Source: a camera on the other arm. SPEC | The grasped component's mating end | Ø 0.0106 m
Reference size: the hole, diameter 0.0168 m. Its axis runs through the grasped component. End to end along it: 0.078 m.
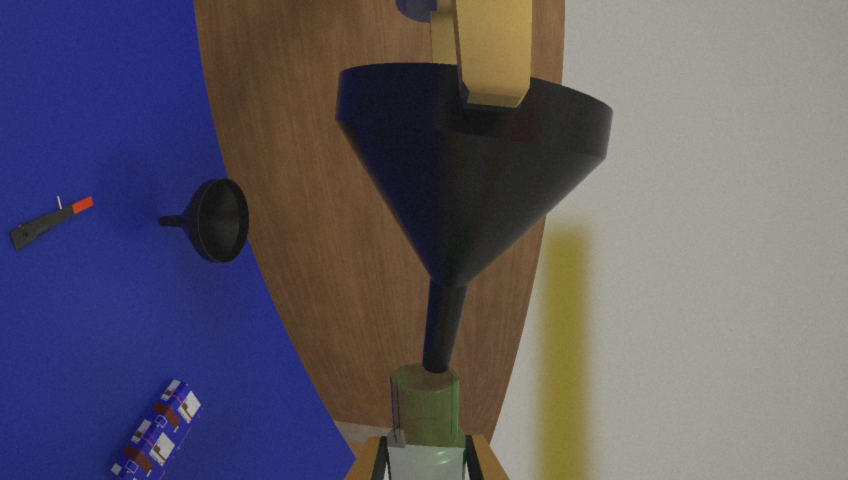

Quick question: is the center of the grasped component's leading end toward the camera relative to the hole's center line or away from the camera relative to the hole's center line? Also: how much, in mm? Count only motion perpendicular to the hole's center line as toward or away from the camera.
away, 4 mm
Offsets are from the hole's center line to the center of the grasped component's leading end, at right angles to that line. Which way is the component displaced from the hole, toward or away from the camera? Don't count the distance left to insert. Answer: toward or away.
away
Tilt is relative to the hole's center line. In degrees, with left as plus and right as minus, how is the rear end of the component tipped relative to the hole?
-8°
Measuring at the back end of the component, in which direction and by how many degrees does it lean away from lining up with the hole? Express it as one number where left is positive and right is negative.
-8°
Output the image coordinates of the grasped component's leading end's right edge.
(449, 365)
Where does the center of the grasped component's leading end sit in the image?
(435, 364)
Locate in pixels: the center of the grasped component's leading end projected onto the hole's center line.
(424, 370)
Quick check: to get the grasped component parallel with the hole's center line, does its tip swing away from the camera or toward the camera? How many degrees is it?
toward, 16°
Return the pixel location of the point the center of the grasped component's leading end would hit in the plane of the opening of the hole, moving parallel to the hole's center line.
(435, 369)
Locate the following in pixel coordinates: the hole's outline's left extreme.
(396, 376)
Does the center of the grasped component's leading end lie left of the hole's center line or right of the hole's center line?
right
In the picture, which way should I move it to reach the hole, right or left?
left
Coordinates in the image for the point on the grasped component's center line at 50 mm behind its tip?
(461, 204)
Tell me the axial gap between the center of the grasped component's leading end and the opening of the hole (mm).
2 mm
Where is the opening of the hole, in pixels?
(424, 376)
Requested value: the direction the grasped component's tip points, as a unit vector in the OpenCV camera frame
[-0.11, 0.94, 0.34]
